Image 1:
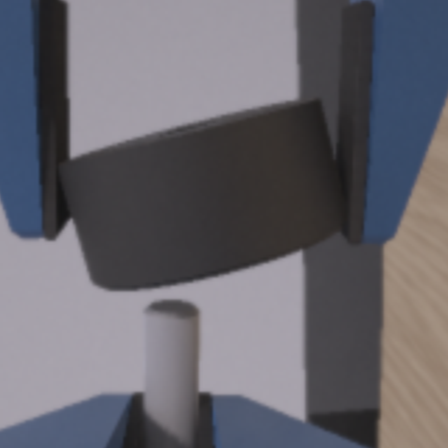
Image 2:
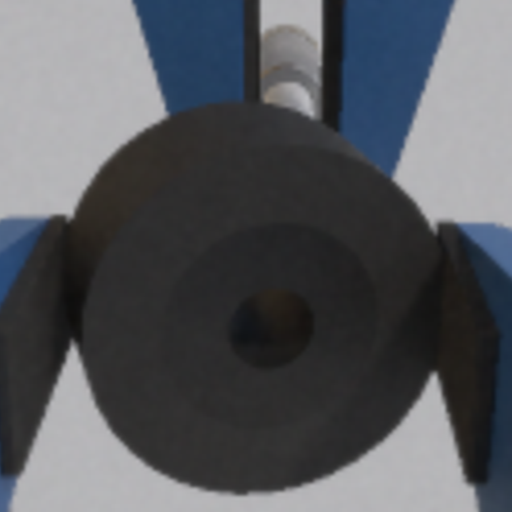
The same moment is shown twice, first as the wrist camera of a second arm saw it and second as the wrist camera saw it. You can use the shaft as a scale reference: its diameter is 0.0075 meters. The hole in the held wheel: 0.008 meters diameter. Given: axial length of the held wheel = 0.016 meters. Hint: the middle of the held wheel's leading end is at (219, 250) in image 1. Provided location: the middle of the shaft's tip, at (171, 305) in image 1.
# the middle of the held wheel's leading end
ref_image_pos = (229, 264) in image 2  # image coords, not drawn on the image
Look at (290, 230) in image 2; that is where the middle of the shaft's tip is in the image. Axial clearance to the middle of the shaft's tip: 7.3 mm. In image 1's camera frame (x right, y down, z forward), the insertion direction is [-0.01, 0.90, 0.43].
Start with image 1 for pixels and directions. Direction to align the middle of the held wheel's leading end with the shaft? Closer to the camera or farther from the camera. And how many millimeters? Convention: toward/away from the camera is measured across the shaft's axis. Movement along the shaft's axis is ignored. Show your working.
Image 1: leading end at (219, 250), shaft at (171, 305)
Image 2: leading end at (229, 264), shaft at (290, 230)
Let g be the gap along the axis, d the offset away from image 1's camera, and s the offset to the right in image 1
s ≈ 6.1 mm
In image 1 it looks 7.4 mm out along the axis: 0.96 g + 0.28 d - 0.01 s = 7.4
In image 2 it looks 3.2 mm out along the axis: 0.3 g + 0.95 d - 0.04 s = 3.2
Solving: g = 7.4 mm, d = 1.3 mm
=> Closer, 1.3 mm
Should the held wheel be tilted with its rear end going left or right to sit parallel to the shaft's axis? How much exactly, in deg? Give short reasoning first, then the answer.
Leading end at (219, 250)
10 mm back along its center line: (200, 176)
If it were straight, that would be at (221, 174)
The difference has a component of 21.0 px left
At about 7.87 px/mm, that's 21.0 / 7.87 = 2.7 mm
Its rear end leans asin(2.7 / 10) = 16° that way, so its leading end points right
=> Right, 16 degrees
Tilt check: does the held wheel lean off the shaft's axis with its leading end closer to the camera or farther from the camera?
Closer
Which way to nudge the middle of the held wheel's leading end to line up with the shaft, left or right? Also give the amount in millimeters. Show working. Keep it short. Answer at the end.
Leading end at (219, 250), shaft at (171, 305)
Gap along the axis ≈ 7.3 mm
Pushed straight on, it lands at (218, 303)
Its miss has a component of 46.7 px right
Scale that way ≈ 7.61 px/mm
Offset = 46.7 / 7.61 = 6.1 mm
=> Left, 6.1 mm
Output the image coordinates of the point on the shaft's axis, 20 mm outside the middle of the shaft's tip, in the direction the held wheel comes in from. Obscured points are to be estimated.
(172, 153)
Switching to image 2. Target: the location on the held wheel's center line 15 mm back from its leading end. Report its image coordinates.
(267, 322)
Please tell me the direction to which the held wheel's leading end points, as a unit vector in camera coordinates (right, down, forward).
[-0.26, -0.37, 0.89]
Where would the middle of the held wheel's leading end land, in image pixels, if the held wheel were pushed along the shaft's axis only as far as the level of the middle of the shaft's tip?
(231, 242)
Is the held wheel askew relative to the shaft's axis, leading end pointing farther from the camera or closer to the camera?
Closer
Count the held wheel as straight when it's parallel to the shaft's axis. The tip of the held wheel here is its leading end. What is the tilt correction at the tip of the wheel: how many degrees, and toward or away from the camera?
2° away from the camera
